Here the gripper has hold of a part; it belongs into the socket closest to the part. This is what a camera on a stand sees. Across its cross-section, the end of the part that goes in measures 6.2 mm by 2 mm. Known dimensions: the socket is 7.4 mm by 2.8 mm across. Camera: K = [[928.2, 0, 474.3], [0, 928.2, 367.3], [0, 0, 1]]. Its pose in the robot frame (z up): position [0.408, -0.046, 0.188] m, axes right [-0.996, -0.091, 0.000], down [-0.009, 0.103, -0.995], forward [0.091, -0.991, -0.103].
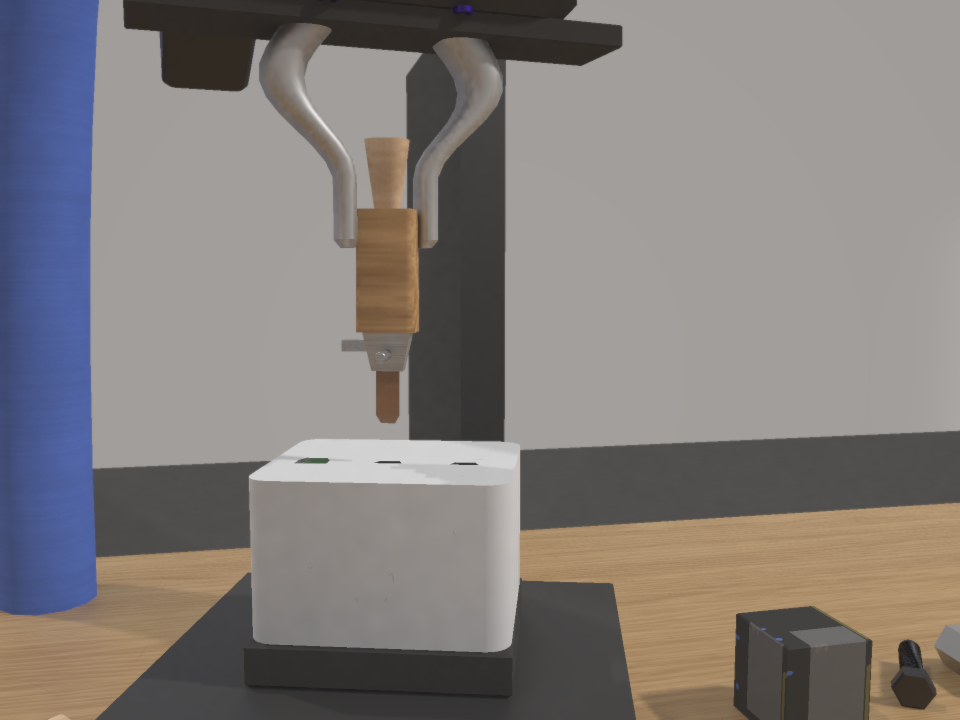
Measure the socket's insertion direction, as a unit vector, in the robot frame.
[0.00, 0.00, -1.00]

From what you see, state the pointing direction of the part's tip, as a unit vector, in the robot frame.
[0.00, 0.00, -1.00]

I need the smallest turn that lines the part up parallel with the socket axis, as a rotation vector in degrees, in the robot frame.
[0, 0, 0]

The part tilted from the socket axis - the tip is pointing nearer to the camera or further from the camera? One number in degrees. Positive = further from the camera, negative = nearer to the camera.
0

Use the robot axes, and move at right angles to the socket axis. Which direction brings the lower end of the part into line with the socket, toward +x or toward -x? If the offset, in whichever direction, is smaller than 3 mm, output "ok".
ok

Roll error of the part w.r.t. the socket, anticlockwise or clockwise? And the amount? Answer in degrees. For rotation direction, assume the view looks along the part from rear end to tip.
0 deg
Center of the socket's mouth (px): (388,462)
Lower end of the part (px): (388,422)
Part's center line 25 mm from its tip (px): (388,328)
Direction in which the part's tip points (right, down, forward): [0.00, 0.99, 0.10]
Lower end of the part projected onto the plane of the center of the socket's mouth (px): (388,462)
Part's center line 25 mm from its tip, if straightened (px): (387,328)
